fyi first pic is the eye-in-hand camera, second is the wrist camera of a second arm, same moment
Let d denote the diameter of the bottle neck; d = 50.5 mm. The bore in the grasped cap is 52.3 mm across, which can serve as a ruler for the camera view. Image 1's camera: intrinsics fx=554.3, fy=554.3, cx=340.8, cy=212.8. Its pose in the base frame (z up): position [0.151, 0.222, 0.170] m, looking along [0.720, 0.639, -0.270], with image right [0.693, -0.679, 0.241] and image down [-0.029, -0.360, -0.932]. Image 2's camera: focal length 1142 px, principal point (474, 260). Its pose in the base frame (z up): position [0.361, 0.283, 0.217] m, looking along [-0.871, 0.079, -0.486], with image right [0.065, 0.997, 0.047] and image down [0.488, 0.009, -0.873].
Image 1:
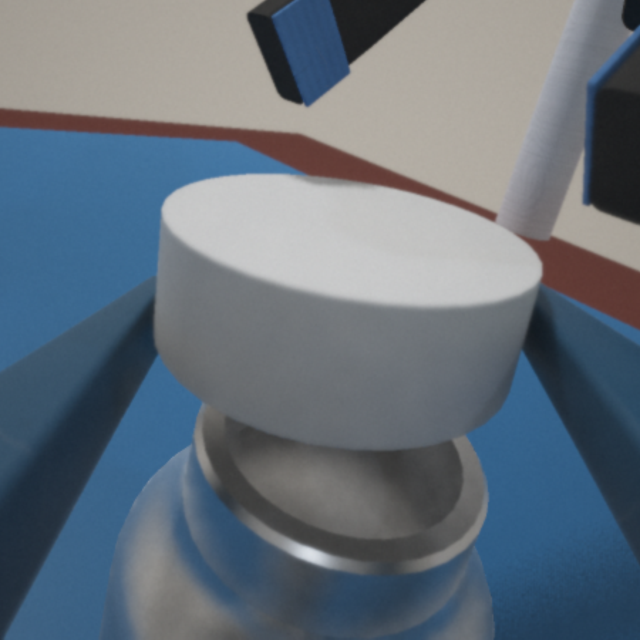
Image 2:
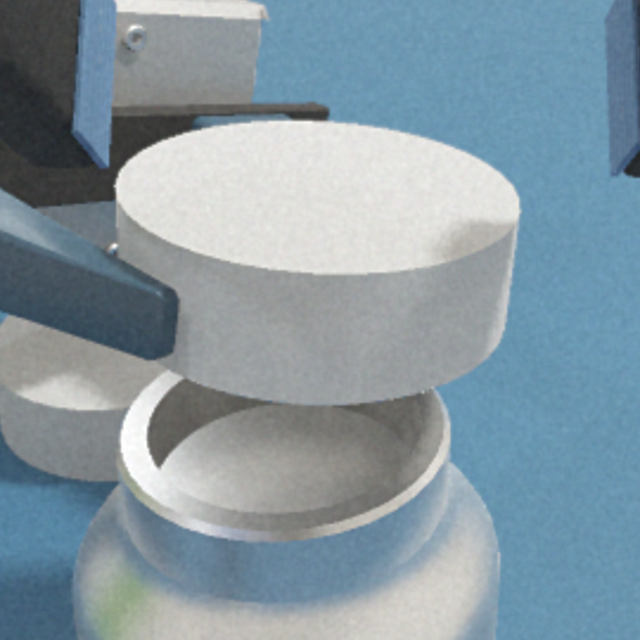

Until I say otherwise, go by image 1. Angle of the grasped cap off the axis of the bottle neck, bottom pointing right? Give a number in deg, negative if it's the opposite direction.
5
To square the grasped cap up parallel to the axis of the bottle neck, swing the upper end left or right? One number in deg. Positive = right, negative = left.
5
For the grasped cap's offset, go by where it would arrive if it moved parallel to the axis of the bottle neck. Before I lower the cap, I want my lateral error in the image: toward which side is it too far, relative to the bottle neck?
The left.
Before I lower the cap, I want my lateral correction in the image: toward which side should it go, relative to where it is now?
The right.
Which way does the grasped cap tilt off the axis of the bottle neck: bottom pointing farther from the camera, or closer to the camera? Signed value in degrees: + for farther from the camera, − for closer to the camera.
1
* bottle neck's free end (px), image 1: (345, 435)
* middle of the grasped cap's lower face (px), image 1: (335, 330)
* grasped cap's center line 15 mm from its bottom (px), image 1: (349, 244)
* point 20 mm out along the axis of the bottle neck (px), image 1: (375, 333)
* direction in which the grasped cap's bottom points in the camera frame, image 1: [-0.15, 0.95, 0.28]
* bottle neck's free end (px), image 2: (286, 421)
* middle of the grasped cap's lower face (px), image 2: (317, 303)
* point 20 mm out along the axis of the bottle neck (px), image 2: (281, 309)
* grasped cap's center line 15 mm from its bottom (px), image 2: (321, 210)
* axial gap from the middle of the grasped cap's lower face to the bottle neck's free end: 19 mm
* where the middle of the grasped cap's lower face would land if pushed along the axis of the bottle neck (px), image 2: (319, 405)
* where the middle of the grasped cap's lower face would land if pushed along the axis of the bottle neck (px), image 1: (309, 425)
